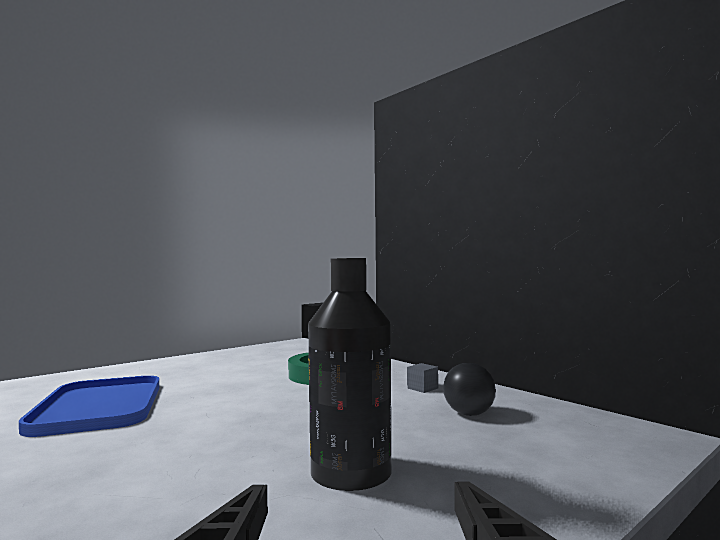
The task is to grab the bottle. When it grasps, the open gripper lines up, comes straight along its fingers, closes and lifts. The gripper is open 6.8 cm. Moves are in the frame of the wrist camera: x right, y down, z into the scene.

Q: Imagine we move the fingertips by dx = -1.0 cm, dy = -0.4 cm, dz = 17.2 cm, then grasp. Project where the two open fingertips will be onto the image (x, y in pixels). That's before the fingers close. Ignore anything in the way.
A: [301, 376] and [393, 375]

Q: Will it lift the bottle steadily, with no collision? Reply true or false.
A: false
